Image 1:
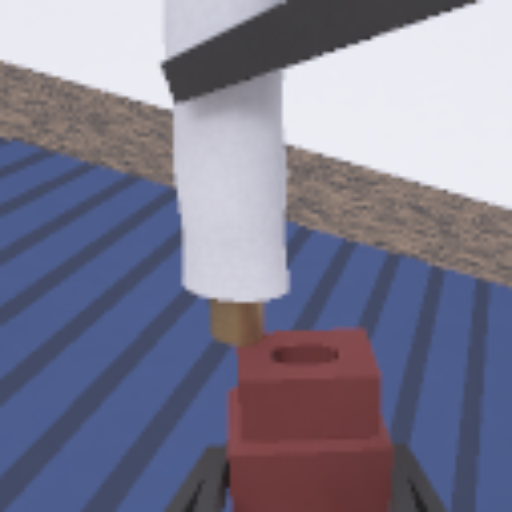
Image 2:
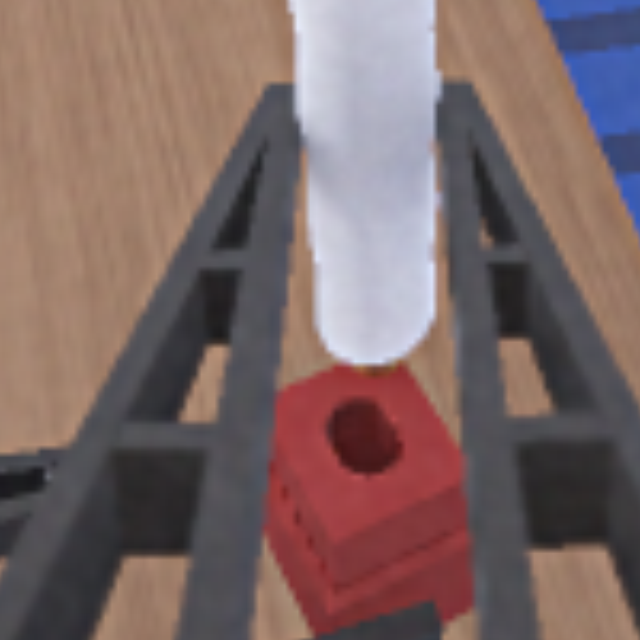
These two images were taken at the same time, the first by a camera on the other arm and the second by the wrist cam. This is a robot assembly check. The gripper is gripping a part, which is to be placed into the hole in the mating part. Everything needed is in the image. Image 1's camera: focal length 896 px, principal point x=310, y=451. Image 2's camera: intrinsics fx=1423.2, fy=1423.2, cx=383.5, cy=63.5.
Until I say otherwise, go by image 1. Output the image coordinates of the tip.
x=237, y=336
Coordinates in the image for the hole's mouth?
x=305, y=353
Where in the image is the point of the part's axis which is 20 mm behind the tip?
x=230, y=175
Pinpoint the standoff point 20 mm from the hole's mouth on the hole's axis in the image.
x=304, y=187
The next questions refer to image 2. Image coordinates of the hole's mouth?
x=363, y=435
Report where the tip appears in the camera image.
x=378, y=346
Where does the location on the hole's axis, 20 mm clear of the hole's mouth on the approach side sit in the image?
x=356, y=302
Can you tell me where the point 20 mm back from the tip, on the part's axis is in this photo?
x=373, y=210
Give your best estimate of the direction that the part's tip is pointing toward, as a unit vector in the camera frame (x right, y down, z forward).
[0.02, 0.73, 0.68]
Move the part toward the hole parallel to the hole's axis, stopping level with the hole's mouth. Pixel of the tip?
x=378, y=347
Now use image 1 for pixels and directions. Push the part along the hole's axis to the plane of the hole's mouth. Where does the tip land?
x=237, y=337
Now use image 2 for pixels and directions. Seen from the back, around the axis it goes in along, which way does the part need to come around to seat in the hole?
Counterclockwise
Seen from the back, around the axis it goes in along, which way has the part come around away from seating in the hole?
Clockwise
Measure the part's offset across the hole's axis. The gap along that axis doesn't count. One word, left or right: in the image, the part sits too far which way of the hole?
right
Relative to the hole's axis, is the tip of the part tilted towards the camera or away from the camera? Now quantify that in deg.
0.0°
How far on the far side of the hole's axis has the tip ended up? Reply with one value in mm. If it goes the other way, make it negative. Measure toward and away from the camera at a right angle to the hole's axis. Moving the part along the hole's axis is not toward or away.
9.8
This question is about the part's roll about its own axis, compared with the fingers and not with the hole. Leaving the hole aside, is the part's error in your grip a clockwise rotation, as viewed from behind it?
Yes
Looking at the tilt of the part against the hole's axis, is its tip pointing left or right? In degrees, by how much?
0.0°
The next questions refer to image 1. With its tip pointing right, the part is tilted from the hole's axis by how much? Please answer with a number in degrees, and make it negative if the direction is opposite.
0.0
